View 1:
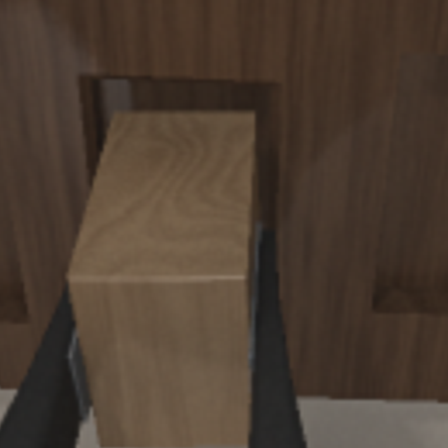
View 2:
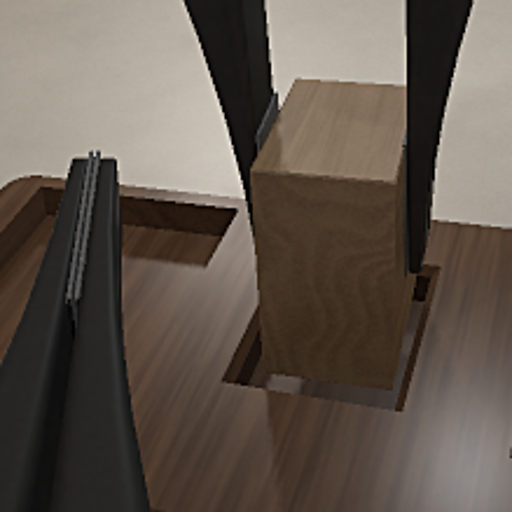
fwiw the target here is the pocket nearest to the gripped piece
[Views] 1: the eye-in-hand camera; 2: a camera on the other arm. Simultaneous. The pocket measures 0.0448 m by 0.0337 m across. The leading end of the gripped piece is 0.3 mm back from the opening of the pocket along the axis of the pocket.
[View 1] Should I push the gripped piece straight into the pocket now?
Not yet. Twist the gripped piece 3° clockwise, as seen from its tail end. Then slide it straight in.
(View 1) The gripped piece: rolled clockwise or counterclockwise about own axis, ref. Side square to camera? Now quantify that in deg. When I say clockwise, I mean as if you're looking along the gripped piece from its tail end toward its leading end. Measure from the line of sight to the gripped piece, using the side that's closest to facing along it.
counterclockwise, 11°
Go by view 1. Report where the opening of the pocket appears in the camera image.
(183, 187)
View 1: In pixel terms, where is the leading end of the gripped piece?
(192, 193)
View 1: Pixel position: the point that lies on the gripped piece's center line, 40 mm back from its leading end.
(173, 329)
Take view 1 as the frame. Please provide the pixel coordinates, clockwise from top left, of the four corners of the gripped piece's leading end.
(113, 111), (255, 110), (261, 266), (135, 268)
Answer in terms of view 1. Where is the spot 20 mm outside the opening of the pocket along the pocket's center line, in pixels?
(172, 249)
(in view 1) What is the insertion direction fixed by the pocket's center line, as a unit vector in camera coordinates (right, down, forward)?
[0.00, -0.61, 0.79]
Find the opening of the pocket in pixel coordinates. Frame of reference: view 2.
(337, 320)
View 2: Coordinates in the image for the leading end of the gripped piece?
(343, 324)
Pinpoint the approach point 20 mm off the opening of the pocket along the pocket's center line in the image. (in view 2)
(334, 246)
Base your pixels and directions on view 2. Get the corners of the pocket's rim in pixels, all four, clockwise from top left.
(291, 252), (431, 270), (394, 403), (233, 376)
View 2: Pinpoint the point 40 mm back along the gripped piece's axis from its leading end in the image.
(341, 167)
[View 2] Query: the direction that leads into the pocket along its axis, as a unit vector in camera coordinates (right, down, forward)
[0.08, 0.85, 0.52]
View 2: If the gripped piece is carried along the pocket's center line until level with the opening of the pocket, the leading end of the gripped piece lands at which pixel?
(343, 325)
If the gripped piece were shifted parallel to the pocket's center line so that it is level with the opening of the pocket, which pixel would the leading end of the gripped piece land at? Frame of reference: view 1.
(192, 192)
